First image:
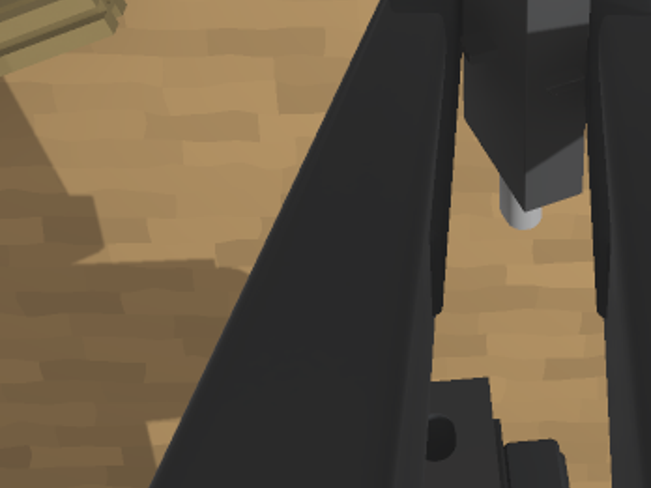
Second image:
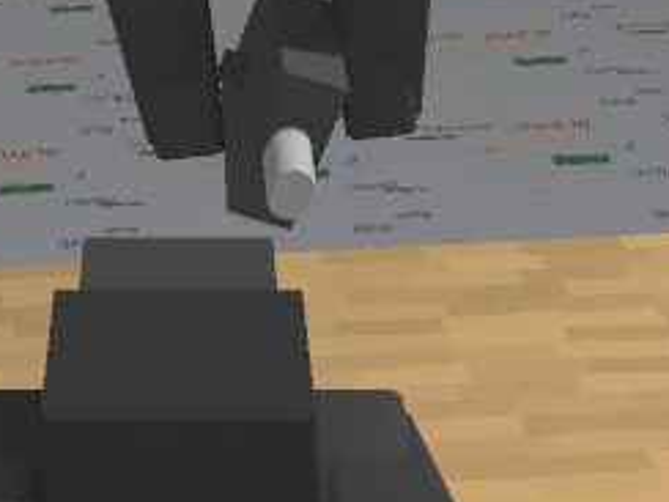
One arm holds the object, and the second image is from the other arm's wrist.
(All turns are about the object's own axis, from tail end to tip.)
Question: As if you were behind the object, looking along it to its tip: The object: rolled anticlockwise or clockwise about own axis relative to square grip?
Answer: Anticlockwise
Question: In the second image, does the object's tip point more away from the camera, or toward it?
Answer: Toward
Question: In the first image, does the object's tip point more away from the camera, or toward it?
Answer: Away
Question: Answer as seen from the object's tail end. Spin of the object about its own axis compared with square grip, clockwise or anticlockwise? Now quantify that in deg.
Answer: 26° anticlockwise
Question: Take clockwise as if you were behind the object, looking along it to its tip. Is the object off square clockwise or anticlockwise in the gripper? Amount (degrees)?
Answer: 26° anticlockwise
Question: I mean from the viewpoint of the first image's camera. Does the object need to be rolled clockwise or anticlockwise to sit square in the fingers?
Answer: Clockwise
